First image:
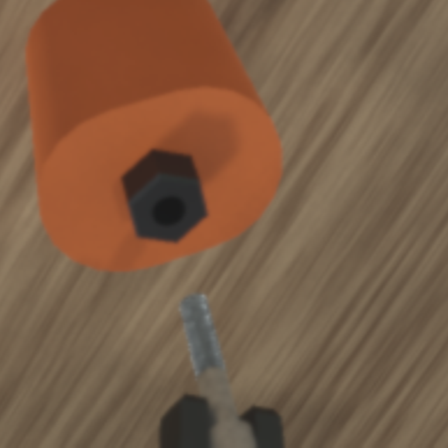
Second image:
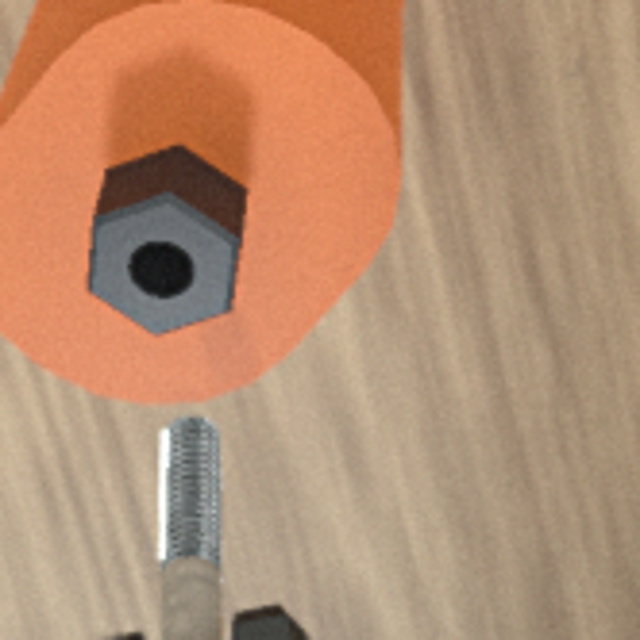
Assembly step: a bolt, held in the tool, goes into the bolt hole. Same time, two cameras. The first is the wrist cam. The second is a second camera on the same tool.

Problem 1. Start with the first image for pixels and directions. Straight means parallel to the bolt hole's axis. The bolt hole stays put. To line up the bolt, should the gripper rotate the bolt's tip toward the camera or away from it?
Rotate the tip 9° away from the camera.
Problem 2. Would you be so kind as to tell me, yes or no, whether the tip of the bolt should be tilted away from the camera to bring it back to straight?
Yes
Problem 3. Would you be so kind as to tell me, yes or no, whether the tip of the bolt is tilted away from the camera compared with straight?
No
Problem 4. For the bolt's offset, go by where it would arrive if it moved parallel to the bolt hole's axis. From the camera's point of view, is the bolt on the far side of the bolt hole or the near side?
The far side
